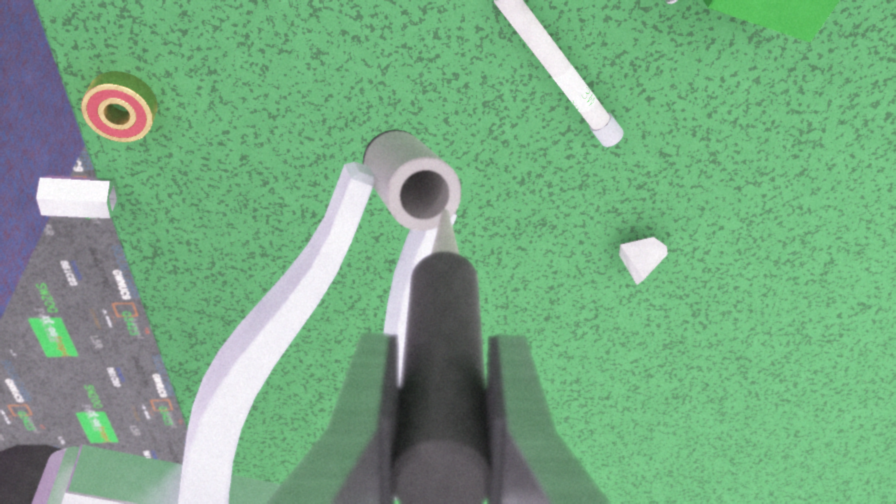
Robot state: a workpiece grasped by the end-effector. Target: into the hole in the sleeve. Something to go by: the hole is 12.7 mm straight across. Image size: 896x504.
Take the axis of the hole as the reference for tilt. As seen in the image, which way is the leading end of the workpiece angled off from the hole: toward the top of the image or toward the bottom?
top

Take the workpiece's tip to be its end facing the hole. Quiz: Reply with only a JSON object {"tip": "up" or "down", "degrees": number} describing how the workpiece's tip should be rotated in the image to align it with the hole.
{"tip": "down", "degrees": 7}

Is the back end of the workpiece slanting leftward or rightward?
It slants leftward.

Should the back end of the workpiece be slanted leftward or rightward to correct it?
It should be slanted rightward.

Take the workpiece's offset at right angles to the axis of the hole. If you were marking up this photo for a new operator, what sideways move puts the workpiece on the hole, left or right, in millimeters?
Left, 4.2 mm

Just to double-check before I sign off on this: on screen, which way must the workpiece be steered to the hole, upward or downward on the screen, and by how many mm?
Upward, 3.4 mm

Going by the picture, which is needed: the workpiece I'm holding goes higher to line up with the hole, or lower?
higher

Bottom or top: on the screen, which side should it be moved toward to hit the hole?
top
